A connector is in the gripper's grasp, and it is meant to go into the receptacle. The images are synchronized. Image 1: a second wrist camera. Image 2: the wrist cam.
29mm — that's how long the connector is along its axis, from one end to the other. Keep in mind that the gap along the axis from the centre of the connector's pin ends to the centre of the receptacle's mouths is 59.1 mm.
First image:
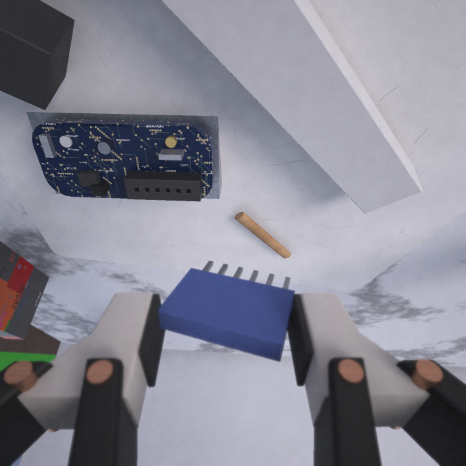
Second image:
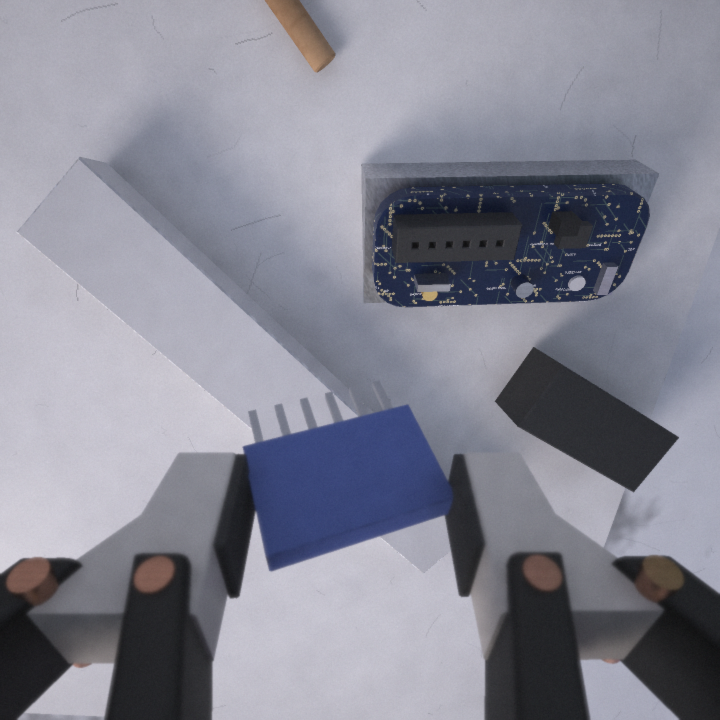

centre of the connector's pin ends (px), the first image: (248,270)
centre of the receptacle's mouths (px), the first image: (162,190)
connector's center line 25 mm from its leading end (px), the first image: (222,323)
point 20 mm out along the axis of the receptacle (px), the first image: (151,212)
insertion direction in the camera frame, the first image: [0.05, -0.58, 0.82]
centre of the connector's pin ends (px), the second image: (316,397)
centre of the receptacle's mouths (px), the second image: (458,244)
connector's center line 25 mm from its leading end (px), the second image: (356,510)
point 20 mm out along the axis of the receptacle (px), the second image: (475,278)
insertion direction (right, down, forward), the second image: [-0.07, -0.63, 0.77]
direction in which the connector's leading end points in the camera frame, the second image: [-0.33, -0.70, 0.64]
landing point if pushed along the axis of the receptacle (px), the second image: (315,259)
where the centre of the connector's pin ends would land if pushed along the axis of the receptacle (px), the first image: (249,186)
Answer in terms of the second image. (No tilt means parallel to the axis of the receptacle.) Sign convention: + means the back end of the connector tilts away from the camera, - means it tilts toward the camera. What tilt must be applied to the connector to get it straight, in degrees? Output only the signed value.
-12
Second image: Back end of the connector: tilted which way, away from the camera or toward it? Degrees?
Away from the camera, 12°
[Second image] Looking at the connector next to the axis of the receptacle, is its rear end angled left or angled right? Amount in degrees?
right, 12 deg
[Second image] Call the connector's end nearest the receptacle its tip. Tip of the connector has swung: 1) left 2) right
1
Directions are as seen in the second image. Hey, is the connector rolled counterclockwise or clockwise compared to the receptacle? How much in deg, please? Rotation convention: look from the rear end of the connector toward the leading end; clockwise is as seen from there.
0 deg
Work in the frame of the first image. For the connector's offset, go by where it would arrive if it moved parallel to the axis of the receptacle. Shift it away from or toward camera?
Away
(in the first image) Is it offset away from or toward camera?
Toward
